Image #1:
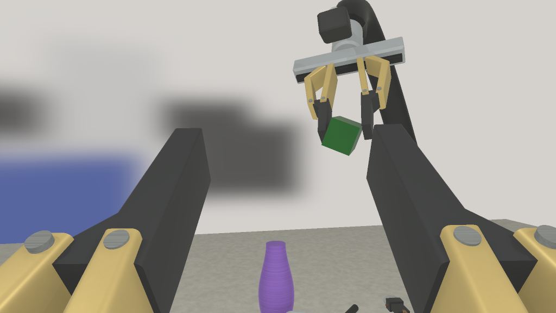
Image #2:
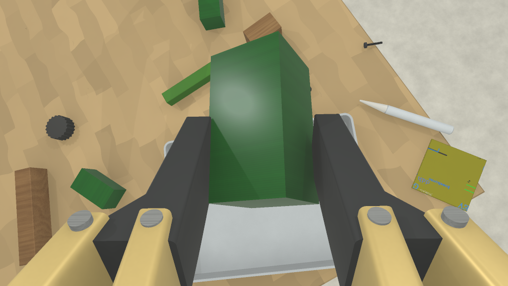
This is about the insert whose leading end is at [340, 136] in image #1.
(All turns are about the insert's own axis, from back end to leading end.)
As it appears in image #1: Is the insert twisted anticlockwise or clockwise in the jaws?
Clockwise
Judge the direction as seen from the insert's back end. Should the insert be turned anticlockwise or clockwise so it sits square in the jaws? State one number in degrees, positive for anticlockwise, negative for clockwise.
-29
